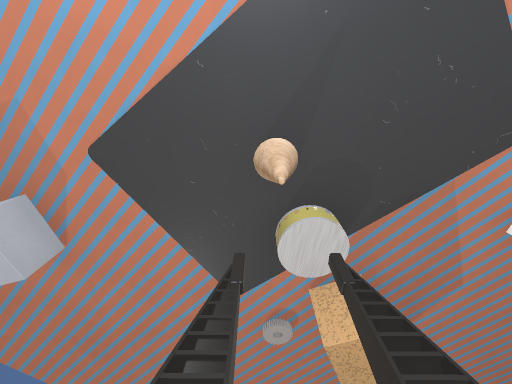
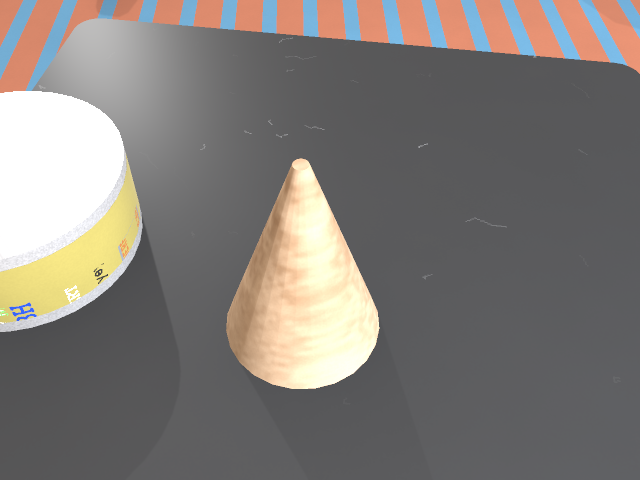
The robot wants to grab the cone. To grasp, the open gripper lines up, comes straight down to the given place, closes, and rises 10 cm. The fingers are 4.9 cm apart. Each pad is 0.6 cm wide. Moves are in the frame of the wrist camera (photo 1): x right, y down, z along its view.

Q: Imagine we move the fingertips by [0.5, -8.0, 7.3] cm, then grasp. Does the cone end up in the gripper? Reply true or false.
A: false

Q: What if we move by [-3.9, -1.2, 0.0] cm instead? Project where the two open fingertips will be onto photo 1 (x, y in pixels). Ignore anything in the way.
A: [179, 237] and [262, 237]

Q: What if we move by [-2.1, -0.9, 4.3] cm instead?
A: [220, 230] and [283, 230]
